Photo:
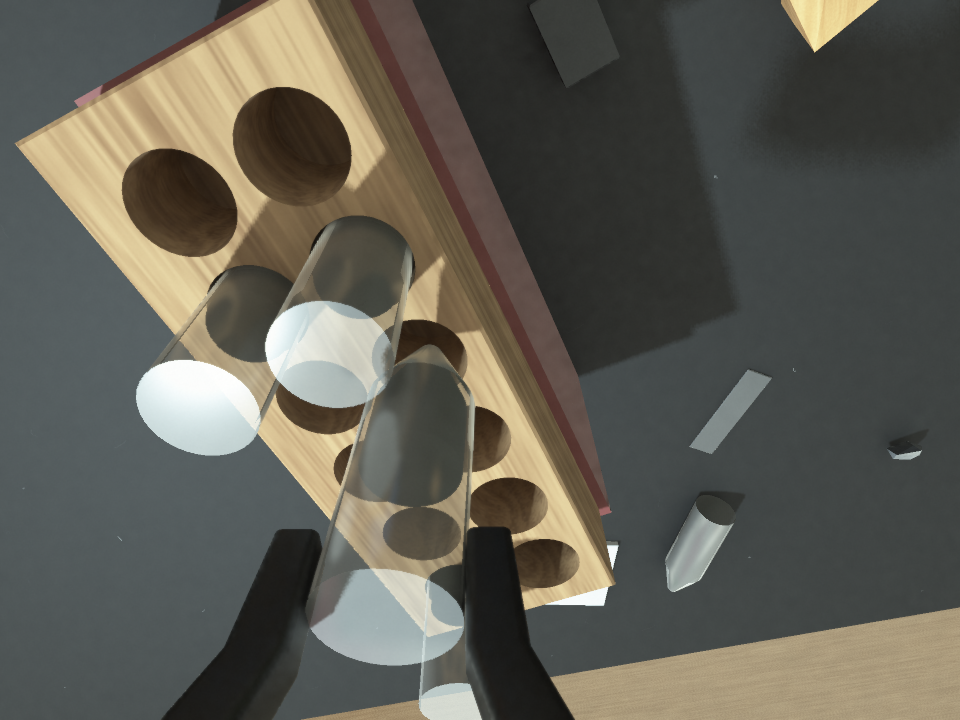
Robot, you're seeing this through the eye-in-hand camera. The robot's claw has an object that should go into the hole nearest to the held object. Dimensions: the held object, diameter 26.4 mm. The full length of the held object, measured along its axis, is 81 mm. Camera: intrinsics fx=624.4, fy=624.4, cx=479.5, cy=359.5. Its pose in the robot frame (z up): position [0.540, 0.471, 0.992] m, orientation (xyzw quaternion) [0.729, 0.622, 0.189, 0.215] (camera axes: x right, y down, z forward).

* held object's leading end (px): (430, 354)
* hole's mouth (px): (419, 361)
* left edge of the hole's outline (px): (371, 355)
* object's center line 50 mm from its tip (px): (408, 484)
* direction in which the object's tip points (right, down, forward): [0.03, -0.55, 0.84]
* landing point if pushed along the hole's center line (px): (432, 337)
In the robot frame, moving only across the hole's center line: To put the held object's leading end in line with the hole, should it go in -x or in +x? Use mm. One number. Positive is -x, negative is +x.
-7.3
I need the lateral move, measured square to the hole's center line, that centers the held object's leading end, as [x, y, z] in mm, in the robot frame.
[7.3, -5.1, 0.0]
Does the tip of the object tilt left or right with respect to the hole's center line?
right
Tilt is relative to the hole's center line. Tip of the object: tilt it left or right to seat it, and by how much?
Left by 2°
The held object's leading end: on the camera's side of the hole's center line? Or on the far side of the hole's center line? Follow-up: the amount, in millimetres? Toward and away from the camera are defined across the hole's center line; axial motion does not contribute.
camera's side, 8.5 mm
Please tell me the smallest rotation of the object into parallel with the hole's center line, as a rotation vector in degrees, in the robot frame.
[-2, 0, 0]
